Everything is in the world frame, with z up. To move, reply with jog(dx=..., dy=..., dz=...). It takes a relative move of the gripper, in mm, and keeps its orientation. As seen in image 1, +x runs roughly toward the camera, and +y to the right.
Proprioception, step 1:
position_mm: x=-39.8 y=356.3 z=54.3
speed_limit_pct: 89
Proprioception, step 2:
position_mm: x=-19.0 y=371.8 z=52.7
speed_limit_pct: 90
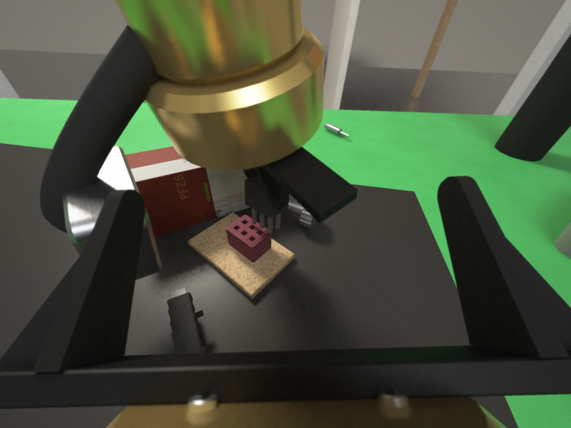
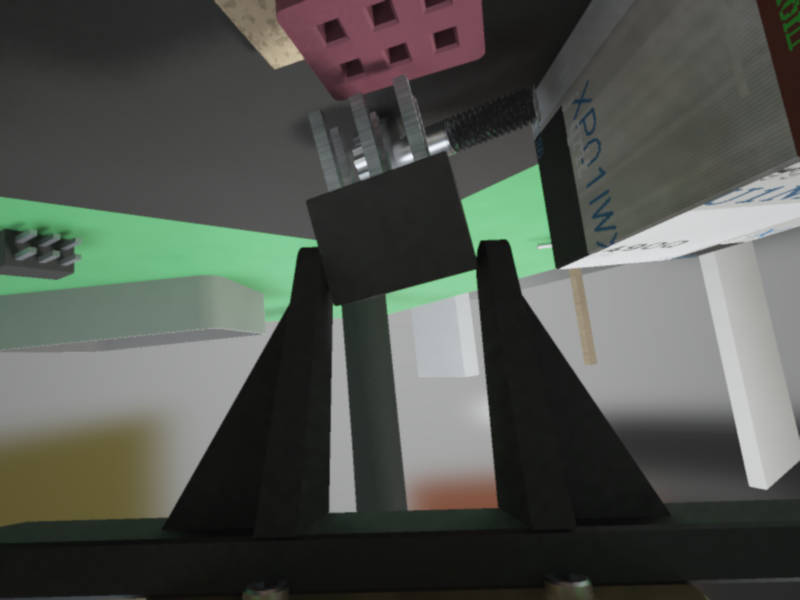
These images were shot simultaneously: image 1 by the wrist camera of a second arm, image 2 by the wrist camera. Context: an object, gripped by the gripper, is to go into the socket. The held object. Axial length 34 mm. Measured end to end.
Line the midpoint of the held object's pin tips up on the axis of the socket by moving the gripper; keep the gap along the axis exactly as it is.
jog(dx=0.4, dy=-12.8, dz=0.0)
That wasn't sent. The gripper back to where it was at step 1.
jog(dx=-20.8, dy=-15.5, dz=1.6)
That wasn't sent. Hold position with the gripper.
jog(dx=0.0, dy=0.0, dz=0.0)
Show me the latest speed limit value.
90%
